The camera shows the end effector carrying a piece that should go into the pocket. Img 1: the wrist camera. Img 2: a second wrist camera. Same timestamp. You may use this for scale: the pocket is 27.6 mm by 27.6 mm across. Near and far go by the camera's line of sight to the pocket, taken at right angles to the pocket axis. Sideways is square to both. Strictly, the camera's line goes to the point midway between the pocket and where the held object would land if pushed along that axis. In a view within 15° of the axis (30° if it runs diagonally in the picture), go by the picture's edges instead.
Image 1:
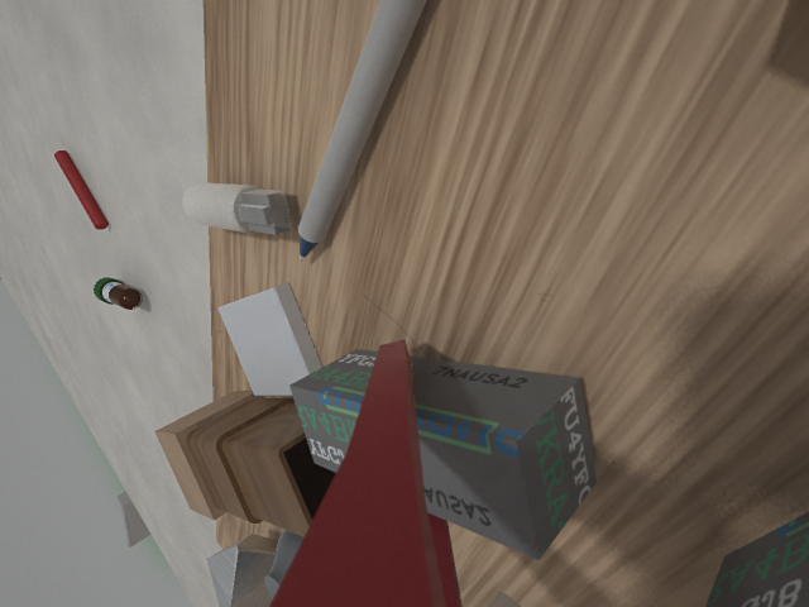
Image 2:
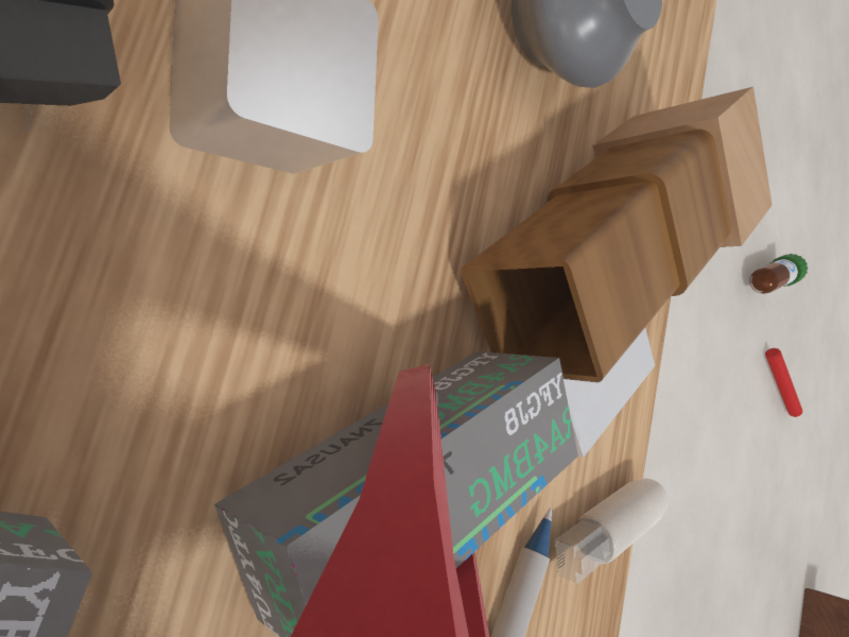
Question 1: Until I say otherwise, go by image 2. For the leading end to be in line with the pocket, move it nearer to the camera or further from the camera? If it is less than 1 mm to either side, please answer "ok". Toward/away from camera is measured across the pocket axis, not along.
Nearer

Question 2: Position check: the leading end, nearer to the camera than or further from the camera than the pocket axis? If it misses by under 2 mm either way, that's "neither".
Further

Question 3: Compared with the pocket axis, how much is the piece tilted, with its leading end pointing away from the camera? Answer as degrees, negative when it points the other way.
+7

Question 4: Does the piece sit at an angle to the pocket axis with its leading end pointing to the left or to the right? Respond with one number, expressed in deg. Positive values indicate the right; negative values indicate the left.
+8

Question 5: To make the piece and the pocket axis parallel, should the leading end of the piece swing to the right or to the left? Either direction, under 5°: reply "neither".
Left

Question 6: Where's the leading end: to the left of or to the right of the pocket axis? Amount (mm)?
Right, 12.4 mm

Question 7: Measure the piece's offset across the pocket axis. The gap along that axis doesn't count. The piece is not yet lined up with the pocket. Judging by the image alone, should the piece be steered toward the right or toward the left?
Toward the left
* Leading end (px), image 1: (335, 404)
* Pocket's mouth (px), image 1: (338, 468)
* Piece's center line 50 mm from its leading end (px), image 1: (468, 439)
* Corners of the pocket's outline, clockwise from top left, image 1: (283, 452), (355, 406), (387, 483), (319, 538)
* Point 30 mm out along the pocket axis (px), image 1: (401, 479)
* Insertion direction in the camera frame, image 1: [-0.64, 0.16, 0.75]
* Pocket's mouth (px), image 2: (528, 322)
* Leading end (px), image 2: (525, 401)
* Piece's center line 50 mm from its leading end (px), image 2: (371, 513)
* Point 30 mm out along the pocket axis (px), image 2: (449, 397)
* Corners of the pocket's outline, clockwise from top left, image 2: (465, 271), (563, 266), (597, 377), (501, 367)
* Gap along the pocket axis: 5.3 mm
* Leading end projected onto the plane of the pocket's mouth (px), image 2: (537, 388)
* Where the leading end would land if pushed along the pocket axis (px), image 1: (326, 404)

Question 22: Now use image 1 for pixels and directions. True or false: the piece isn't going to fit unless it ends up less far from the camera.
False

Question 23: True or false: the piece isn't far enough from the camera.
True
